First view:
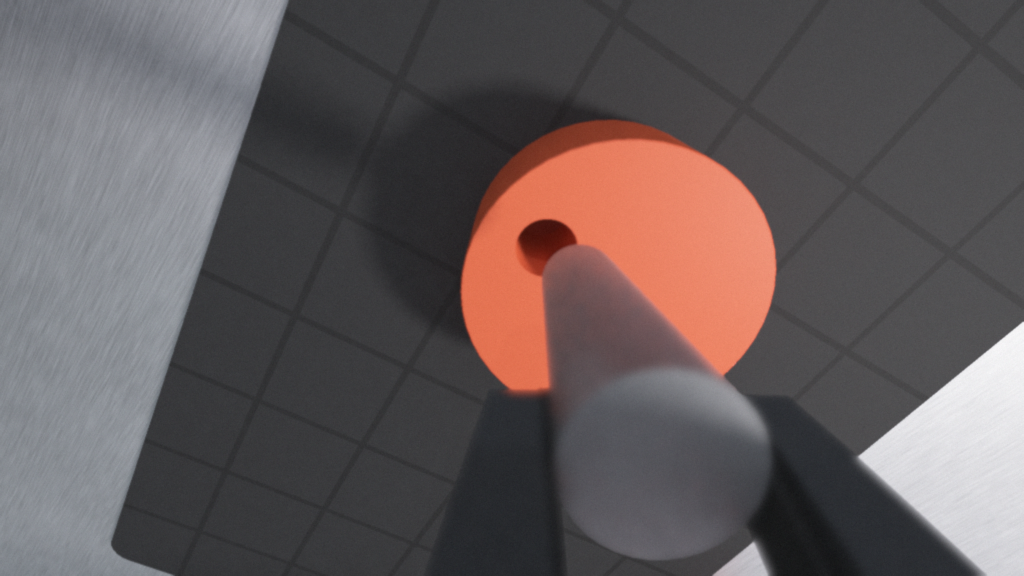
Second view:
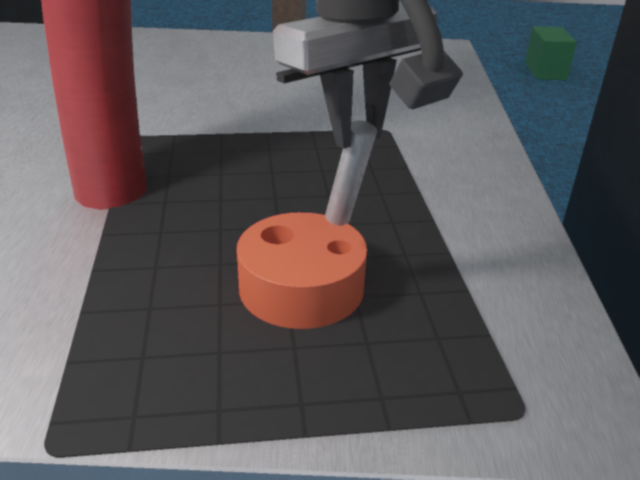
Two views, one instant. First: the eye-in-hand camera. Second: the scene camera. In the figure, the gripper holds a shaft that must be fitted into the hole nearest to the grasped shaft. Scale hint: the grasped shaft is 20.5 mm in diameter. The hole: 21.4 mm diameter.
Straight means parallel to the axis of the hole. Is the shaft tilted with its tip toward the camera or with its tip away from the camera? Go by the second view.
It's tilted 9.4° with its tip away from the camera.

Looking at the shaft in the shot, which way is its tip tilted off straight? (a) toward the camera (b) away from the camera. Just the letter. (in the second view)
b

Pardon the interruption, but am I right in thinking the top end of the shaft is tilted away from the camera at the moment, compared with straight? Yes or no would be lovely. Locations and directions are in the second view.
No

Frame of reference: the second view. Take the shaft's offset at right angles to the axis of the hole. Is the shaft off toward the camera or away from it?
toward

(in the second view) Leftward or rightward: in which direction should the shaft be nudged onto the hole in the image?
Rightward

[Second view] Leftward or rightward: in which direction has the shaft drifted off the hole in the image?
Leftward

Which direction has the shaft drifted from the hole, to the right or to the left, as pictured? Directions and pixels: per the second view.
It has drifted to the left.

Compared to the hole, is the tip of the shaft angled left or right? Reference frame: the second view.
Left.
